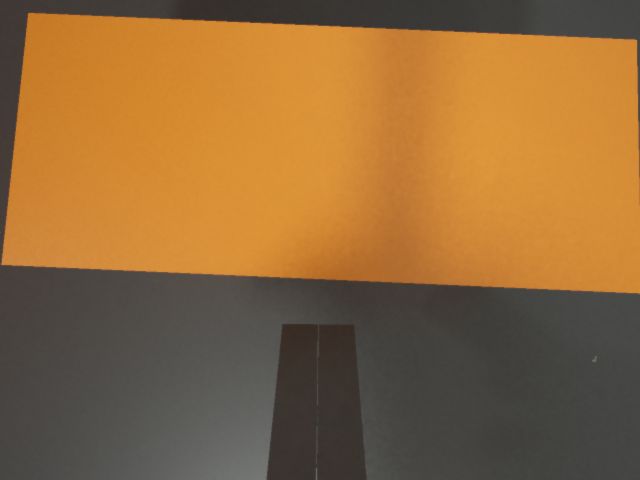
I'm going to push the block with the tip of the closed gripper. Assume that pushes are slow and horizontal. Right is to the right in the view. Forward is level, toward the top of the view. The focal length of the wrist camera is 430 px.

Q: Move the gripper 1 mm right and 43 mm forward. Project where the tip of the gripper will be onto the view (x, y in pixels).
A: (321, 191)

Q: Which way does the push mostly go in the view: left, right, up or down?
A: up

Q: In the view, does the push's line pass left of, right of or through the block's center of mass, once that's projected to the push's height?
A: Through it

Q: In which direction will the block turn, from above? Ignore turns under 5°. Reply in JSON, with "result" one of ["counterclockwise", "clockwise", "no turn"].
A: {"result": "no turn"}
